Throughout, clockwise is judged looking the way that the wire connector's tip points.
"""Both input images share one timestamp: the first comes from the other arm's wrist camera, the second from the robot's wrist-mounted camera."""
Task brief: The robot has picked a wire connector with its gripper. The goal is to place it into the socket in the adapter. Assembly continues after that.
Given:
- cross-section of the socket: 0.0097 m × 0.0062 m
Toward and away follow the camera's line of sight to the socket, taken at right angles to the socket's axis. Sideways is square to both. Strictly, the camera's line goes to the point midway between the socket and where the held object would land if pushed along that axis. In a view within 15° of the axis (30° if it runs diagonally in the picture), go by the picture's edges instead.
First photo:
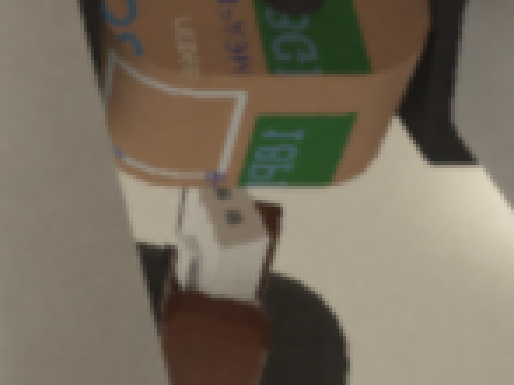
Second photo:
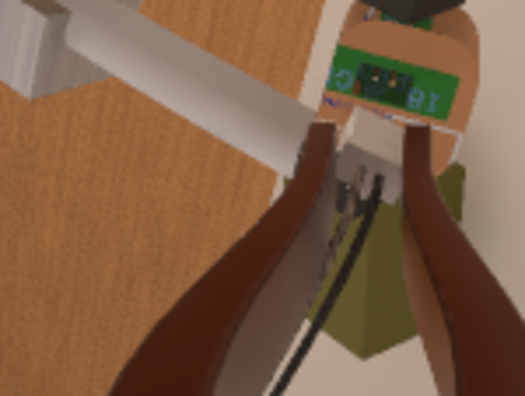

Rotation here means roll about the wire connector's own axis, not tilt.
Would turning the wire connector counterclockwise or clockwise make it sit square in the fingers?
counterclockwise
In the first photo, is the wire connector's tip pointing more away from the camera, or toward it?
toward
